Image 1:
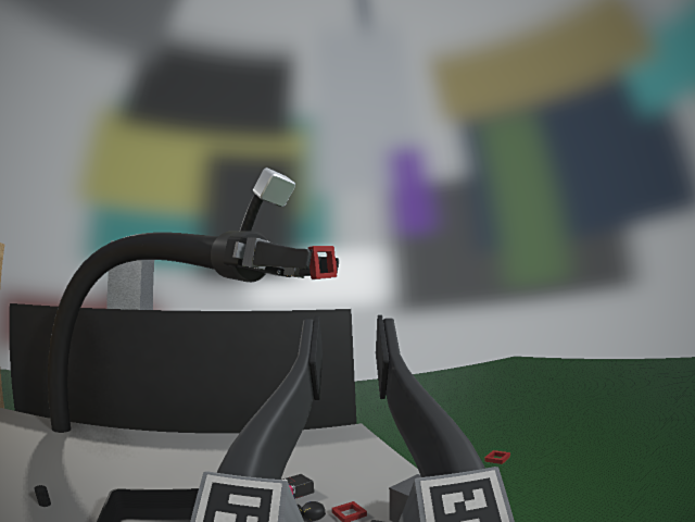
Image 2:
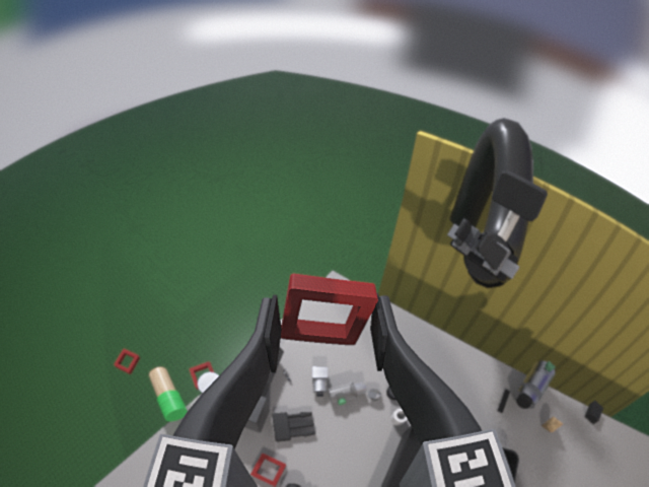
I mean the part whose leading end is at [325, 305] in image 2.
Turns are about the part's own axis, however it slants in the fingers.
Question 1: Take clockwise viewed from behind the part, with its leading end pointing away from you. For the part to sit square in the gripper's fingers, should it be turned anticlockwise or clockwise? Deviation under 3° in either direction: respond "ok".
anticlockwise
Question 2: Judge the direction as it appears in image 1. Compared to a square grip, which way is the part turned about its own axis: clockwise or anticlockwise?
anticlockwise
